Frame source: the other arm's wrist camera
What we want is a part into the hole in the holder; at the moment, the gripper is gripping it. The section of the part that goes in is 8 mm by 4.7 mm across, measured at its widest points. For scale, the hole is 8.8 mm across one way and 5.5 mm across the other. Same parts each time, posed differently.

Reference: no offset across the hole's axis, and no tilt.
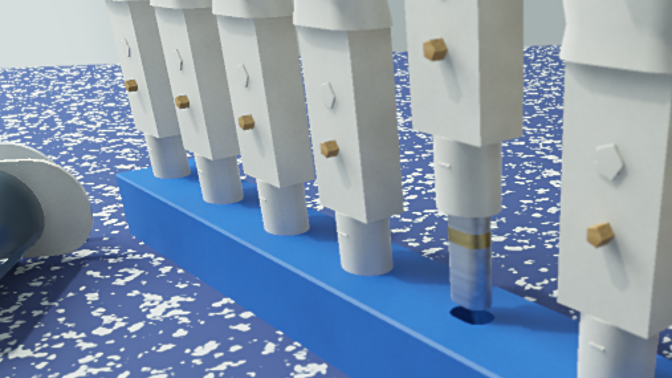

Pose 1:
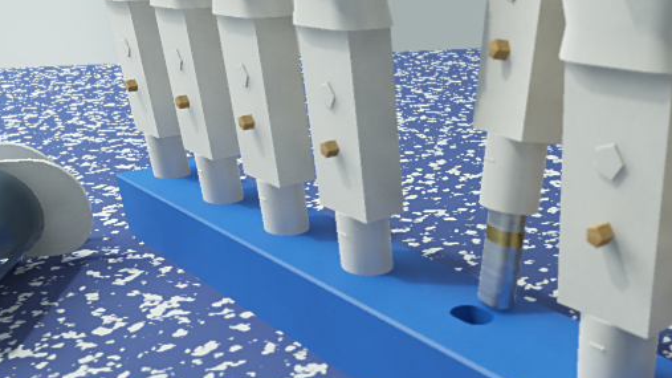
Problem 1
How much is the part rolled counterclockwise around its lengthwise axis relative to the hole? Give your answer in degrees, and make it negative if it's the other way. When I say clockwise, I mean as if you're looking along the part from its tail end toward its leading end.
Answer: -14
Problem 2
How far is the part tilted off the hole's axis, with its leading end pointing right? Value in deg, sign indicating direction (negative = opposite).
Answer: -8
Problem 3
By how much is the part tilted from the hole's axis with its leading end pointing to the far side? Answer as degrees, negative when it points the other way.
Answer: -8
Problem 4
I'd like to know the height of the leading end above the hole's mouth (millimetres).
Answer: 1 mm

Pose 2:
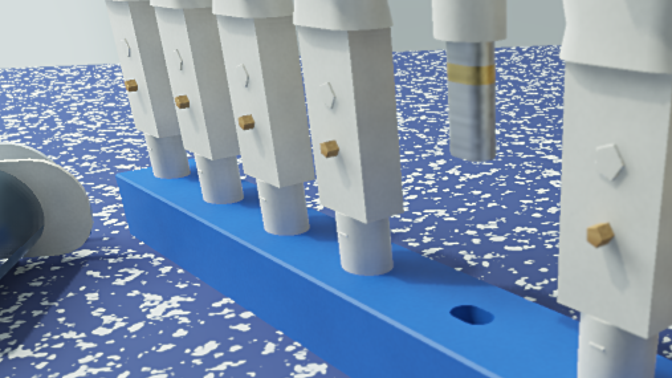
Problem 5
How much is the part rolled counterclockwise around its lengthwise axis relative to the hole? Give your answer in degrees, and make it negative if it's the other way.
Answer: -2
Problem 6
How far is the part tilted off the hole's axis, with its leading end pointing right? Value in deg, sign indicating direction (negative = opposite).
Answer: 0
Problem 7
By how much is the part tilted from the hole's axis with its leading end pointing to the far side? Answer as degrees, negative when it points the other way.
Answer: 0
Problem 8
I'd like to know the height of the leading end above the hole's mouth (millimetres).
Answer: 27 mm

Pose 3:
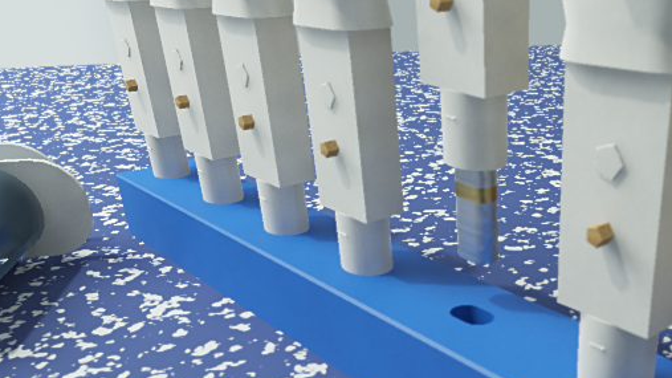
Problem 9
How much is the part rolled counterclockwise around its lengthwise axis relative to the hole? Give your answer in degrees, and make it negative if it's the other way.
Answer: -3
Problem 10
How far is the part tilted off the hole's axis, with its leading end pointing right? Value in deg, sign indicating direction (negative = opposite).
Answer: 0
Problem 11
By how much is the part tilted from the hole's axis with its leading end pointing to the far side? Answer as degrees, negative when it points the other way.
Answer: +2
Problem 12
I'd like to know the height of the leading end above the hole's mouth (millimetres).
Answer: 8 mm

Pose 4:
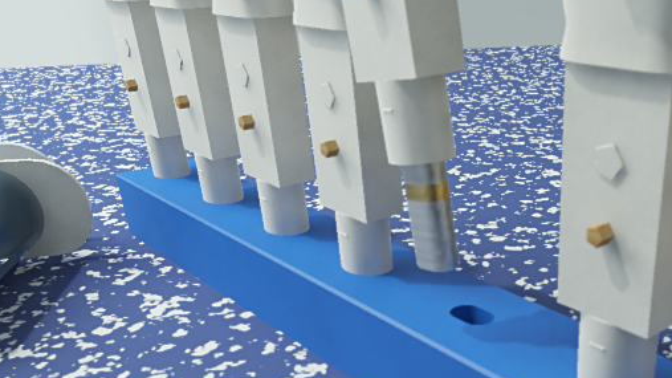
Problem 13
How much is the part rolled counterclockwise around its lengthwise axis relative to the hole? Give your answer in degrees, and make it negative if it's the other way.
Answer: -3
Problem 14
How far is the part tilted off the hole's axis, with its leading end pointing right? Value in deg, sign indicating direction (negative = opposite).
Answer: +6
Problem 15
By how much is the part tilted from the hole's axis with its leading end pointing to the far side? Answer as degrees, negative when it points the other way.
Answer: -7
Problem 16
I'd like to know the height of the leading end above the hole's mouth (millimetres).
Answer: 11 mm

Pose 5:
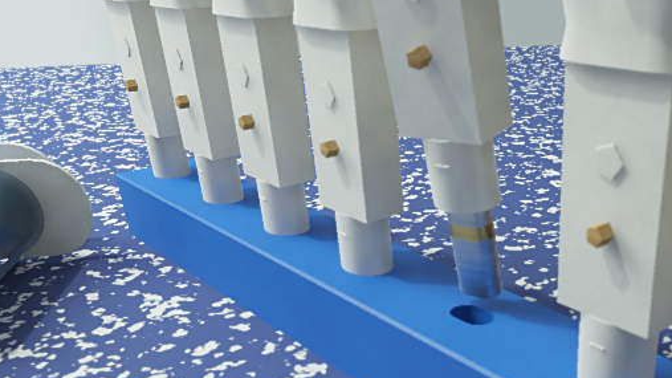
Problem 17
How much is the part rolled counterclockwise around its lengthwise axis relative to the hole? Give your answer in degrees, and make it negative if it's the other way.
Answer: +12
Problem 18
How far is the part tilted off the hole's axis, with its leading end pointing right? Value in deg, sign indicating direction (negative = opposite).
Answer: +7
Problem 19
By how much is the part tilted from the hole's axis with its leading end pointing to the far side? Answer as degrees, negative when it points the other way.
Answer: +5
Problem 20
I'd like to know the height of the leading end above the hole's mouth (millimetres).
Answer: 3 mm
